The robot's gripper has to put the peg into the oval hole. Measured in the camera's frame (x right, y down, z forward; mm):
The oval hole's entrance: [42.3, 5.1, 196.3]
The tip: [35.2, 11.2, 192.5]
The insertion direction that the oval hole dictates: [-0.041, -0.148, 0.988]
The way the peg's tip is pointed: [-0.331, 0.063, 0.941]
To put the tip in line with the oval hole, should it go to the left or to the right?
Right
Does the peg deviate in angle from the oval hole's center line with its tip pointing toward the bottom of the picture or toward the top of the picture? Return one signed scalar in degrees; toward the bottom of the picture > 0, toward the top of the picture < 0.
12
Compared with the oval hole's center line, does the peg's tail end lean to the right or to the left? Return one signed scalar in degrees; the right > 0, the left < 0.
17
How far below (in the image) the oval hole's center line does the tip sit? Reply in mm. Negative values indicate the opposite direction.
5
